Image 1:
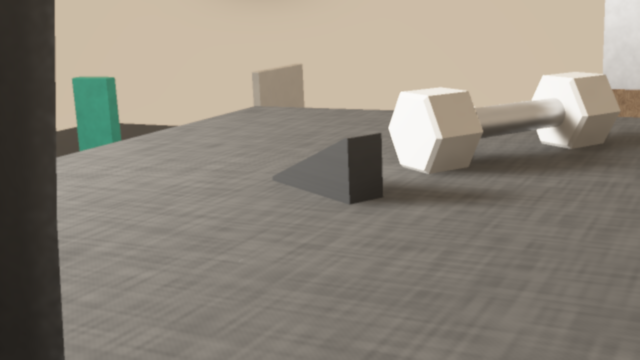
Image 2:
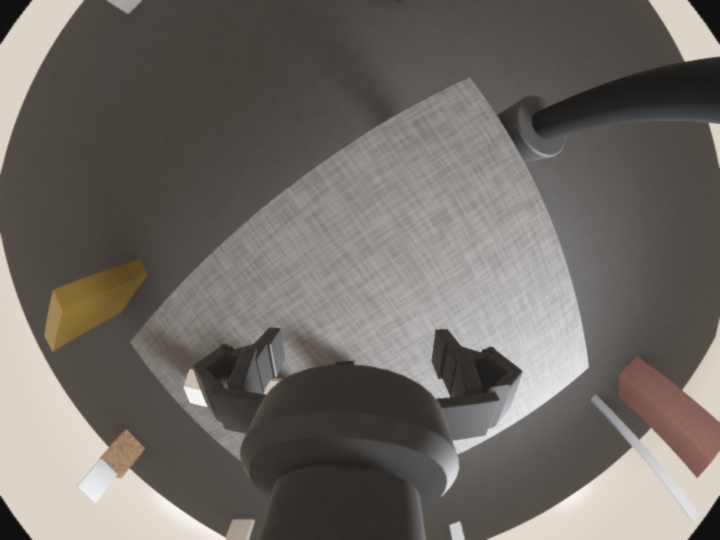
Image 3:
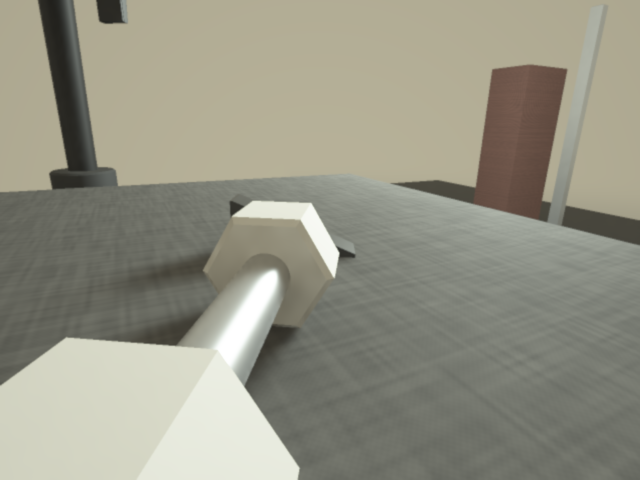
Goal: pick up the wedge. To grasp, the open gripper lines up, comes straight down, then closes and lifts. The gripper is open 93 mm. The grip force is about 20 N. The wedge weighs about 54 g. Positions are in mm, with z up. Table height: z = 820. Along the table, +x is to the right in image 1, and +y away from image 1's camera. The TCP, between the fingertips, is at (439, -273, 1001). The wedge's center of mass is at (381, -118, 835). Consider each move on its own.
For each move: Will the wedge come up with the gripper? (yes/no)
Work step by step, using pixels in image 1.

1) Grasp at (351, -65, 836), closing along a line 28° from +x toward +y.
Open fingertips: (234, 164) and (347, 147)
Their height above the table: 16 mm
Way in: clear.
Between the pads: nothing. They close 7 mm short of it.
Answer: no

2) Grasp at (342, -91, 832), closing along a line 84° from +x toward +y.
Open fingertips: (269, 183) and (289, 155)
Their height above the table: 12 mm
Way in: clear.
The fingers overlap it by 4 mm from their tips.
They meet a corner or a slope.
That's too steep for friction to hold.
Answer: no

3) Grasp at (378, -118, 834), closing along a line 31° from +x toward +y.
Open fingertips: (269, 182) and (386, 162)
Their height above the table: 14 mm
Way in: clear.
The fingers overlap it by 19 mm from their tips.
Width at the pads: 27 mm
Once gripped, the pads press on it head-on.
Weight: about 54 g
Center of mass: (335, 170), 1 mm horizontally from the middle of where it's gripped
The pads can hold that.
Answer: yes

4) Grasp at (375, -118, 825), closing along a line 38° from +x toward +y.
Open fingertips: (270, 198) and (378, 174)
Their height above the table: 5 mm
Way in: clear.
The fingers overlap it by 29 mm from their tips.
Width at the pads: 27 mm
Once gripped, the pads press on it head-on.
Weight: about 54 g
Center of mass: (335, 170), 3 mm horizontally from the middle of where it's gripped
The pads can hold that.
Answer: yes

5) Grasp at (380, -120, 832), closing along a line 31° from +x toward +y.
Open fingertips: (273, 186) and (391, 165)
Their height above the table: 12 mm
Way in: clear.
The fingers overlap it by 23 mm from their tips.
Width at the pads: 27 mm
Once gripped, the pads press on it head-on.
Weight: about 54 g
Center of mass: (335, 170), 2 mm horizontally from the middle of where it's gripped
The pads can hold that.
Answer: yes
